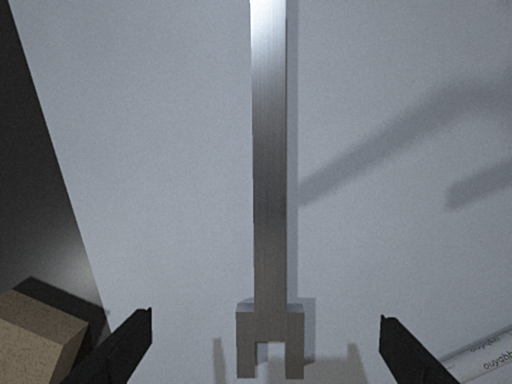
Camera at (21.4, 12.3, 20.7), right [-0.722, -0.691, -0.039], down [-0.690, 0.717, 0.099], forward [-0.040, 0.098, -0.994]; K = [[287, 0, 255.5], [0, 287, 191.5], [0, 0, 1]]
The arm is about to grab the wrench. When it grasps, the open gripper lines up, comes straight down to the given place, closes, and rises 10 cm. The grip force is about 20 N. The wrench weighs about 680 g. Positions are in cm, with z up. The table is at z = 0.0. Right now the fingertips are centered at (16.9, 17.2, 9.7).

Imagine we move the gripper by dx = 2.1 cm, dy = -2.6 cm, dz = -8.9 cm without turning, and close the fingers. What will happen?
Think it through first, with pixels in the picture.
Open fingertips: (204, 210) and (335, 213)
Their height above the table: 0.8 cm
Way in: clear.
The fingers overlap it by 0.5 cm from their tips.
Width at the pads: 2.1 cm
Once gripped, the pads press on it head-on.
Weight: about 680 g
Center of mass: (269, 213), 0.2 cm horizontally from the middle of where it's gripped
The pads can hold that.
Answer: It's held firmly, and lifts cleanly.

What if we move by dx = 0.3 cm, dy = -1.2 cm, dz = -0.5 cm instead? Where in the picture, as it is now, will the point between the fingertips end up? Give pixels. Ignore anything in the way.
(278, 298)

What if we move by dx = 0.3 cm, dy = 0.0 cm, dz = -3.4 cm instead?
(261, 288)
